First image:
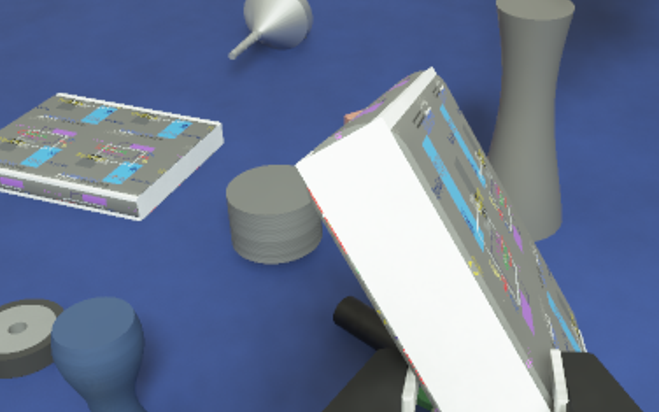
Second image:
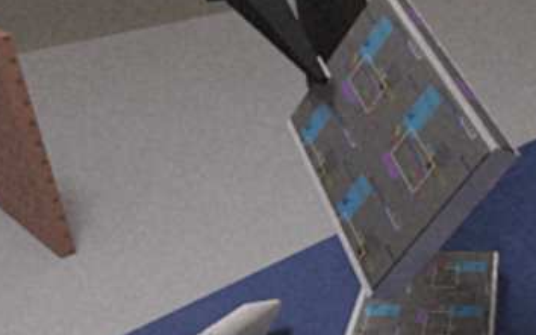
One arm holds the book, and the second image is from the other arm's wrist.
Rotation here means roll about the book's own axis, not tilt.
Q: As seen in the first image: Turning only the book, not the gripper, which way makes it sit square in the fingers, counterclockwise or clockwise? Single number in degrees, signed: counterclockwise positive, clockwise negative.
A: -30
